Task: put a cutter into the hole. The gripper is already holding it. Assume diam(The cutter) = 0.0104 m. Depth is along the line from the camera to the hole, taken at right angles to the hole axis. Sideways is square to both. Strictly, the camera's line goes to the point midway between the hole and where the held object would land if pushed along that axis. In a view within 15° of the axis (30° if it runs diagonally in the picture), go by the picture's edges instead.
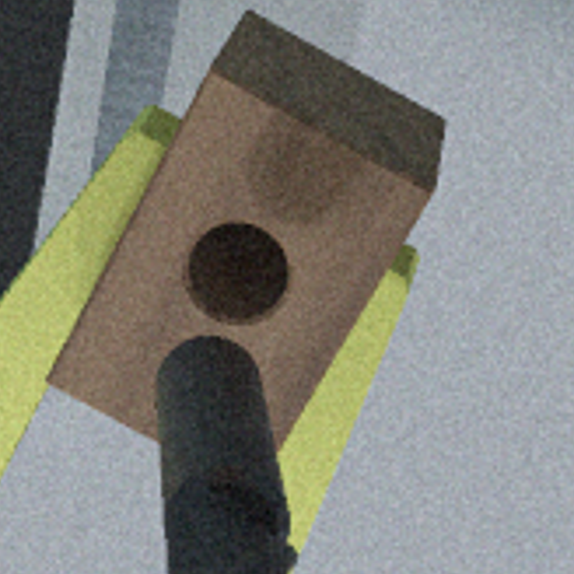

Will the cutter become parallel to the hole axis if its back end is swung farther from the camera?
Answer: Yes
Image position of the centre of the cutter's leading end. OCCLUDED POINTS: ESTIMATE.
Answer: (207, 382)
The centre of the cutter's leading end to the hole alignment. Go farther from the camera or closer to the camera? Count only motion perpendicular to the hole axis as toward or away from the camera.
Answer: Closer
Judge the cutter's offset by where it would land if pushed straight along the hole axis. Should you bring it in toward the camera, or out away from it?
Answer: In toward the camera
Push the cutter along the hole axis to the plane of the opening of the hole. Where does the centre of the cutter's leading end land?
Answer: (236, 309)
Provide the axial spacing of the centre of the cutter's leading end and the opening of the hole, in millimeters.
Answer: 22 mm
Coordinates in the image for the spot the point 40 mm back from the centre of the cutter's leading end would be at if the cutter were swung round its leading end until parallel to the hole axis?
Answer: (137, 561)
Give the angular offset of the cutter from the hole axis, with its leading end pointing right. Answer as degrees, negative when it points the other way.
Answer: -9
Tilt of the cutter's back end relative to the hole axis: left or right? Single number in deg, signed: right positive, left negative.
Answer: 9
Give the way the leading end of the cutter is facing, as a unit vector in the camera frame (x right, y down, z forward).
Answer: [-0.04, -0.36, 0.93]
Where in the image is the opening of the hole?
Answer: (237, 272)
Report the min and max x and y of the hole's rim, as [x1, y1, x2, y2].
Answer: [187, 224, 287, 320]
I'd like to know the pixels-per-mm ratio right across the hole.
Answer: 9.3
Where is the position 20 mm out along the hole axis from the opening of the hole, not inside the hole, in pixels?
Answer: (211, 335)
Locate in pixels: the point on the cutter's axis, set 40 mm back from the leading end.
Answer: (229, 540)
